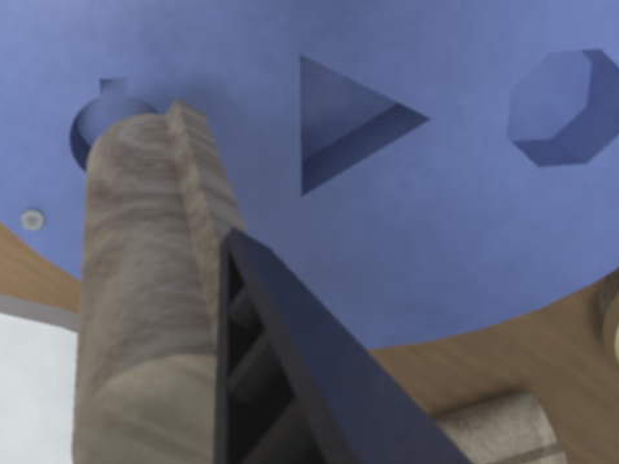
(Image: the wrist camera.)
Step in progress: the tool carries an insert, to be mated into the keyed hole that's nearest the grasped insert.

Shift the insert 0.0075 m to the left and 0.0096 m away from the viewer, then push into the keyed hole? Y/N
No. Swing the insert's back end 3° to the left, pivoting on its tip. Twist it 36° anticlockwise, as seen from its back end. Then make that move, and slide it straight in.
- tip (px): (147, 171)
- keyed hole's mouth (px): (118, 140)
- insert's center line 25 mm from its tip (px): (154, 224)
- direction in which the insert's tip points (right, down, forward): [-0.08, -0.34, 0.94]
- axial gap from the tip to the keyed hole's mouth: 0.0435 m
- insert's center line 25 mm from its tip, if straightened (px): (147, 222)
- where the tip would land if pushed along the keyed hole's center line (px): (148, 108)
